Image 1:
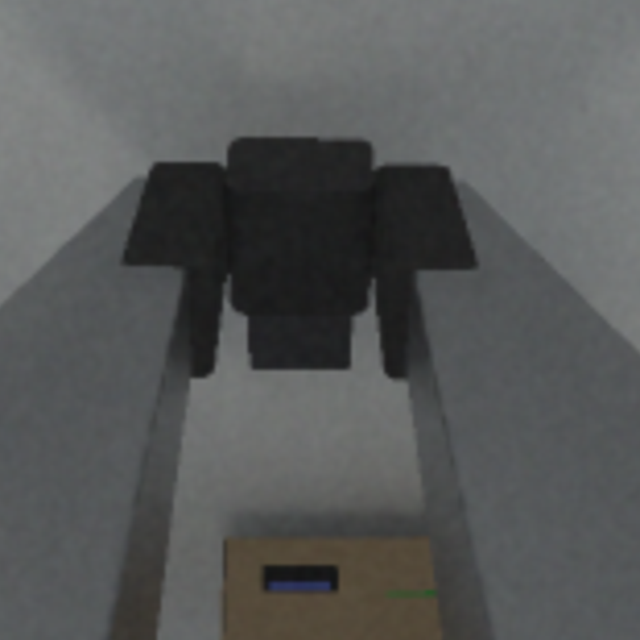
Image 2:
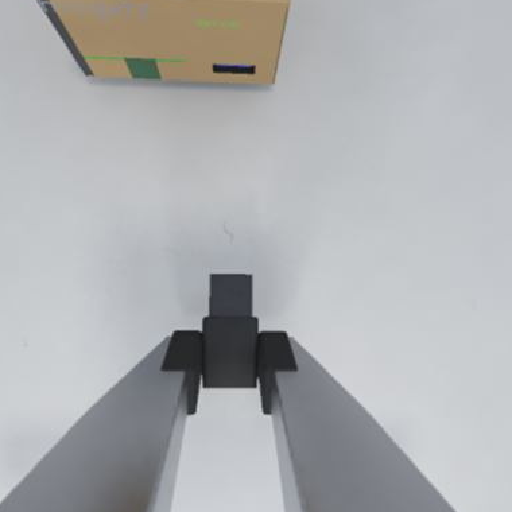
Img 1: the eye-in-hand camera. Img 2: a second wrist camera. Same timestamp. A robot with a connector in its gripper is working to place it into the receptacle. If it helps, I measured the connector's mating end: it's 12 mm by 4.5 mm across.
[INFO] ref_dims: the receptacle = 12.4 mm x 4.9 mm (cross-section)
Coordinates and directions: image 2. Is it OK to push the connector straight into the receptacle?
Yes. It's lined up and straight, so slide it straight in.
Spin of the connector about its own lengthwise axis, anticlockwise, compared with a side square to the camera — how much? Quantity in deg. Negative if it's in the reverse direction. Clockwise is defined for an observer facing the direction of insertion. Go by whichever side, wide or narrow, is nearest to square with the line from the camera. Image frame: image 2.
0
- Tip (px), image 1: (299, 356)
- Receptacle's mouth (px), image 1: (300, 578)
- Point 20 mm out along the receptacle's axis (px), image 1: (300, 518)
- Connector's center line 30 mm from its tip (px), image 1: (300, 172)
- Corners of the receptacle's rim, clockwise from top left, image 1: (261, 565), (338, 565), (339, 592), (261, 591)
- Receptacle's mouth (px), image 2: (233, 69)
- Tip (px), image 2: (231, 274)
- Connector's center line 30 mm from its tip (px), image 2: (230, 381)
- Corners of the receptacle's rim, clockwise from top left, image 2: (211, 63), (255, 65), (254, 74), (212, 72)
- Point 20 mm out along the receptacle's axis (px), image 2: (233, 137)
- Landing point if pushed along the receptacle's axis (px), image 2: (233, 68)
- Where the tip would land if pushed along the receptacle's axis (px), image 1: (300, 579)
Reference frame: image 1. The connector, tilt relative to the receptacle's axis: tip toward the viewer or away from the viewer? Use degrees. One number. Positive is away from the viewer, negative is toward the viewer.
0
